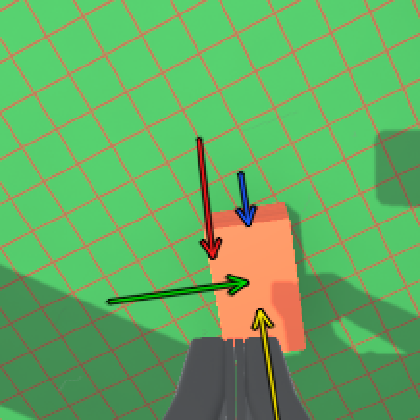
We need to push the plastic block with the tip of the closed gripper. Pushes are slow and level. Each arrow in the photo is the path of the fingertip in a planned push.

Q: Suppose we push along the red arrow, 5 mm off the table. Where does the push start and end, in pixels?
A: From [199, 139] to [212, 256]

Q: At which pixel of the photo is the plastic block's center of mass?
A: [255, 280]

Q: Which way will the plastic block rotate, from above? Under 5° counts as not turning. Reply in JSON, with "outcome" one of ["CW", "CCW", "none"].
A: {"outcome": "CCW"}
